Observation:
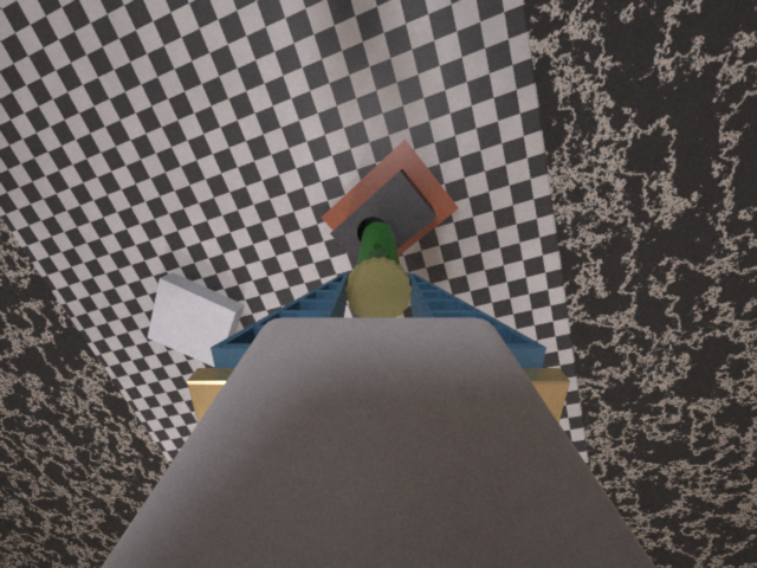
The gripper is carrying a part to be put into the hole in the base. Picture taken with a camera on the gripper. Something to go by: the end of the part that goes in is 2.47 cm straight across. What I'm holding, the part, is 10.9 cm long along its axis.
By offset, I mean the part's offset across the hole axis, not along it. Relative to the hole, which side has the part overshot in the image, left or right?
Right
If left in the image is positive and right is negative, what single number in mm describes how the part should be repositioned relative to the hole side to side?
+6 mm
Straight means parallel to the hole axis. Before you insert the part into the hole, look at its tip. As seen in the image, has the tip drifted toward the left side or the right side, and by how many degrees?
The left side, 6 degrees
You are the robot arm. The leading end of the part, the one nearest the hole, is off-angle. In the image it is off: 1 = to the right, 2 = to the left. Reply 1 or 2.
2
